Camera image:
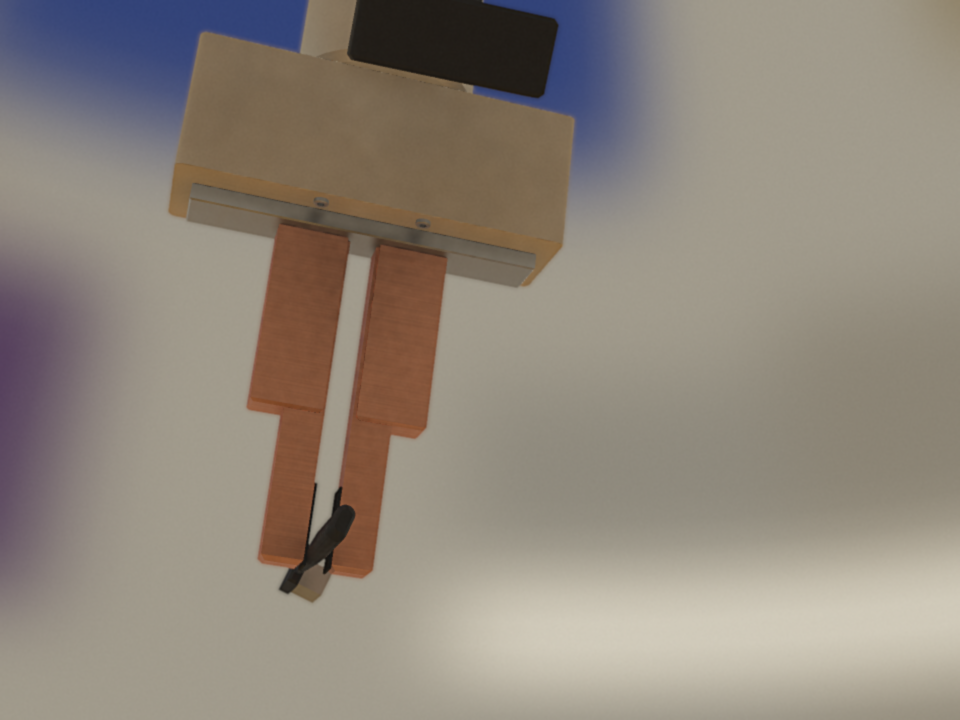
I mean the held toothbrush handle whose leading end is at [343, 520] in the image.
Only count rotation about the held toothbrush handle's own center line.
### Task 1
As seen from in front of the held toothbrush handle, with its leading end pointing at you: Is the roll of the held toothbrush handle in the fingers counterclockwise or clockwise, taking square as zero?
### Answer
clockwise
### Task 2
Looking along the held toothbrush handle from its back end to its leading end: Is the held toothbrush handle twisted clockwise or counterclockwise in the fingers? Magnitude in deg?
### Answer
counterclockwise, 18 degrees
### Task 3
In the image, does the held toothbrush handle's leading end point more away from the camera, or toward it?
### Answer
toward
